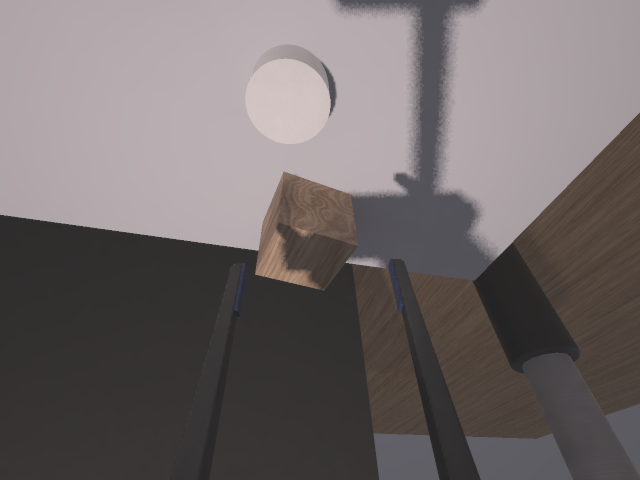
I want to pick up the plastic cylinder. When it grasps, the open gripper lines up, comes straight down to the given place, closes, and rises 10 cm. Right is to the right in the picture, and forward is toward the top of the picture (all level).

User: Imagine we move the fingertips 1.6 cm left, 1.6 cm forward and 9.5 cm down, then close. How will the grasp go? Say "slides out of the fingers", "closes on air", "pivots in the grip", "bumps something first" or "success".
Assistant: slides out of the fingers

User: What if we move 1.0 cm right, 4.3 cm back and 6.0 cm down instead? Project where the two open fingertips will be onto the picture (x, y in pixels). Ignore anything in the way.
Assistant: (284, 238) and (378, 235)

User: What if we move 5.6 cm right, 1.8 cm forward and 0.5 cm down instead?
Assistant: (371, 229) and (521, 225)

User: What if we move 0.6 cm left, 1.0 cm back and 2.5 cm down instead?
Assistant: (244, 242) and (365, 239)

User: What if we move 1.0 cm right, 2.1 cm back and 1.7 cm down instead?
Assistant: (276, 267) and (396, 263)
